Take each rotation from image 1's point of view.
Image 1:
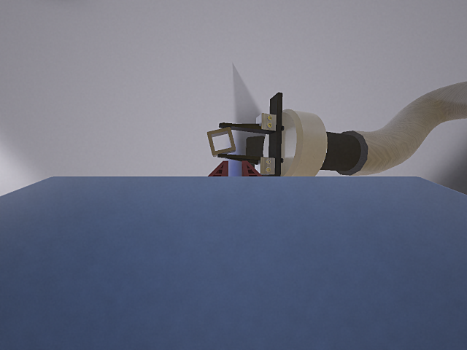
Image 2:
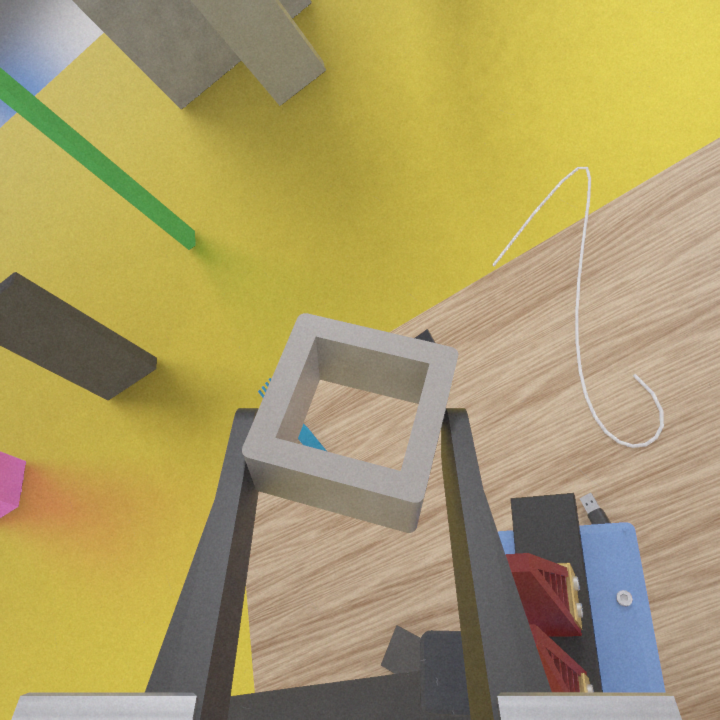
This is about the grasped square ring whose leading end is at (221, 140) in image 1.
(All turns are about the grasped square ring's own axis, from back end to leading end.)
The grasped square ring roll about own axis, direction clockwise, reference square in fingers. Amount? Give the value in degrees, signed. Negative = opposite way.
-16
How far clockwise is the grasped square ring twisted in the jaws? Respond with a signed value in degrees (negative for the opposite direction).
-16
